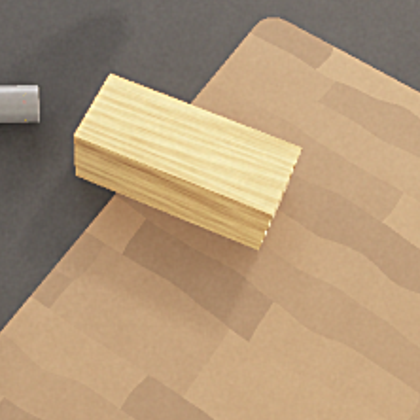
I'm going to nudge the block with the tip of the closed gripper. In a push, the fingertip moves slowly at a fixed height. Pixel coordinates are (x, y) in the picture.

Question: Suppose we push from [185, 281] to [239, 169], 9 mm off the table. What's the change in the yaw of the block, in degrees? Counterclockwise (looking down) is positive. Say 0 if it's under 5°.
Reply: 44
